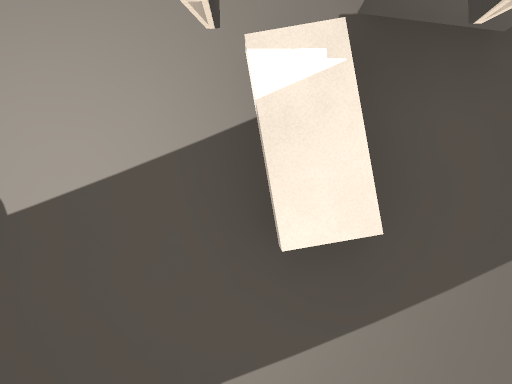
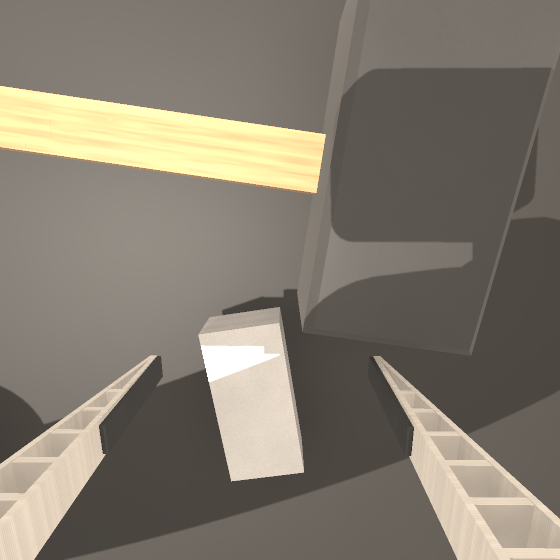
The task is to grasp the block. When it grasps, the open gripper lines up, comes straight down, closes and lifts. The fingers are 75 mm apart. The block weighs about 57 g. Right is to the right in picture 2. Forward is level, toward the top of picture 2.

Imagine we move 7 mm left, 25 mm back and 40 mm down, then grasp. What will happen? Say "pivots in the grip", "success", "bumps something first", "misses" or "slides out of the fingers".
success
